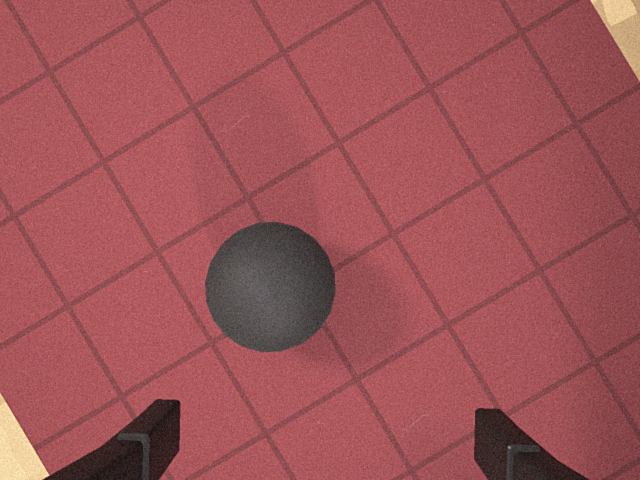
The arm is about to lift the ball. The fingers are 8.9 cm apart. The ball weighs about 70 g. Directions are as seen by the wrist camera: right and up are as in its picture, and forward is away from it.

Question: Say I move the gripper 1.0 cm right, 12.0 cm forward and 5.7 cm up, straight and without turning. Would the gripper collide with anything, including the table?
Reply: Yes.

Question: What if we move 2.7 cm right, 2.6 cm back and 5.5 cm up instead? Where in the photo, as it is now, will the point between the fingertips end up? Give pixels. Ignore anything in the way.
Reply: (437, 250)

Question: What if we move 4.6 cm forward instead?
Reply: (324, 382)
